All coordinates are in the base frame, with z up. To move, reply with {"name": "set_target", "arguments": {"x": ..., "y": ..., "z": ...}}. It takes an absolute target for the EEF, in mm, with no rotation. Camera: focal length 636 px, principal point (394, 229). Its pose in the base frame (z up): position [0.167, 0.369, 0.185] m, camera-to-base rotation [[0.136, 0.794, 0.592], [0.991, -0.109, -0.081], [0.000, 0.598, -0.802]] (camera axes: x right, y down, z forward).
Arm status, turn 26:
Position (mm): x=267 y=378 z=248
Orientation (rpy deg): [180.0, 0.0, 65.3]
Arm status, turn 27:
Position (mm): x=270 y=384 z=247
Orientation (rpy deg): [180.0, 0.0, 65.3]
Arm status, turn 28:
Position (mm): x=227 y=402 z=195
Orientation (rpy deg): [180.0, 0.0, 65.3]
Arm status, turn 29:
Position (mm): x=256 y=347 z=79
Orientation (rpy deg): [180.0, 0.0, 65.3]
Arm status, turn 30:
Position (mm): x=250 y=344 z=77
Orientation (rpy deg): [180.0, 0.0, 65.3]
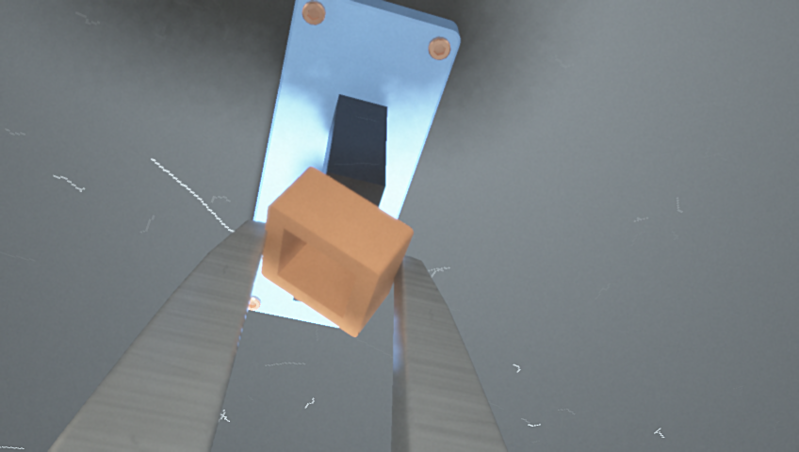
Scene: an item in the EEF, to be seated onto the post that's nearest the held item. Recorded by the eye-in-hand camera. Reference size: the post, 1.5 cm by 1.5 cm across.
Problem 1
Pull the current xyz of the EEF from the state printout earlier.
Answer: x=250 y=344 z=77

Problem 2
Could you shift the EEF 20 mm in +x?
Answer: {"name": "set_target", "arguments": {"x": 270, "y": 344, "z": 77}}

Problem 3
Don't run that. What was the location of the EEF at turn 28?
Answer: x=227 y=402 z=195

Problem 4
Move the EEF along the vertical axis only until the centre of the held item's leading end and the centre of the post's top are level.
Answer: {"name": "set_target", "arguments": {"x": 250, "y": 344, "z": 58}}
